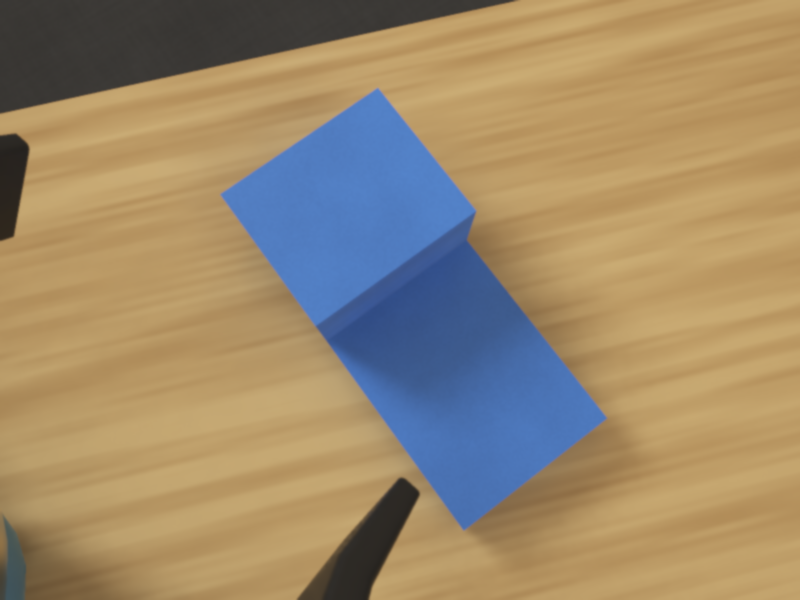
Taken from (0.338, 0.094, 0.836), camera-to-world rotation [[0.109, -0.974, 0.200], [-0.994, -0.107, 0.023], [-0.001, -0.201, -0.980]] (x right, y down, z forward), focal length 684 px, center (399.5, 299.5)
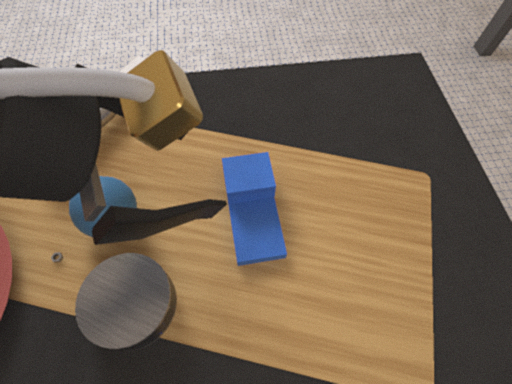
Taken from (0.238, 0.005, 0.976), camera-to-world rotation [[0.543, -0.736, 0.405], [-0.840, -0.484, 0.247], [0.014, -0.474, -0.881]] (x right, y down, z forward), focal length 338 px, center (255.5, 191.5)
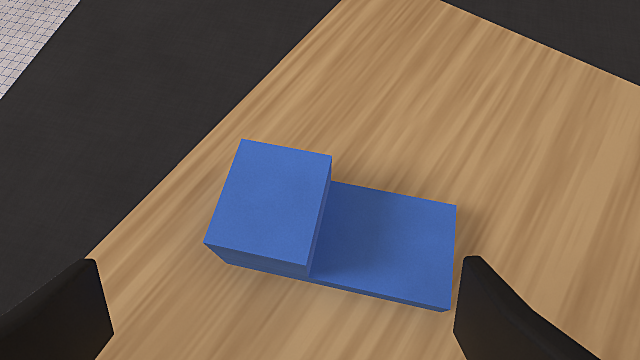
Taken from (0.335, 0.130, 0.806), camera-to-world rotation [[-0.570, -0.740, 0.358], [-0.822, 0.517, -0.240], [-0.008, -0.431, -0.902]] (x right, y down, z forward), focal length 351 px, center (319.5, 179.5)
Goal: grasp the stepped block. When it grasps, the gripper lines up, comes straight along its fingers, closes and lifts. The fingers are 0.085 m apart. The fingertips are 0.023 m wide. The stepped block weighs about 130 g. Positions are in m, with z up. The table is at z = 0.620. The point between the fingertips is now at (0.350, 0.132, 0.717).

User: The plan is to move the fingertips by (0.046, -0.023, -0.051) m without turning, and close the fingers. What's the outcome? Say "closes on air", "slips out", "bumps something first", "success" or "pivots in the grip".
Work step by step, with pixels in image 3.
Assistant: Open fingertips: (184, 190) and (379, 188)
Their height above the table: 0.046 m
Way in: clear.
The fingers overlap it by 0.004 m from their tips.
Width at the pads: 0.046 m
Once gripped, the pads press on it about 15° from head-on.
Weight: about 130 g
Center of mass: (313, 223)
The pads can hold that.
Answer: success

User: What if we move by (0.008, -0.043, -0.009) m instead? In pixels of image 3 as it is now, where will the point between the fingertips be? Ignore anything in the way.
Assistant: (390, 192)

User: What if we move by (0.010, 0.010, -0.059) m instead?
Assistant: (263, 310)
